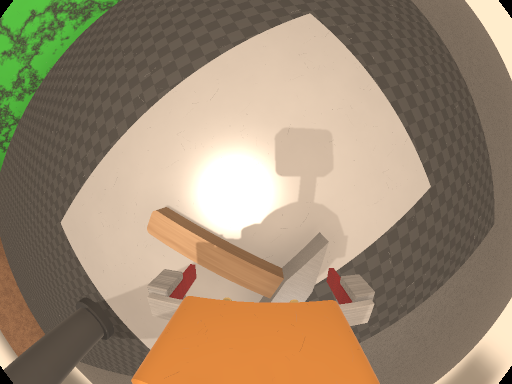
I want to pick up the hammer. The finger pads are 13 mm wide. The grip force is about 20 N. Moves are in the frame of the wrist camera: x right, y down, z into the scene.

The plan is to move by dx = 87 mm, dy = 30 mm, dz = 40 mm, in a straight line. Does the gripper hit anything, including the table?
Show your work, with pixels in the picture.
Path of the gripper's tip: (261, 275) to (339, 279)
Height above the table: 50 mm to 9 mm
After 67 mm, a finger hits the hammer at (261, 285).
Answer: Yes
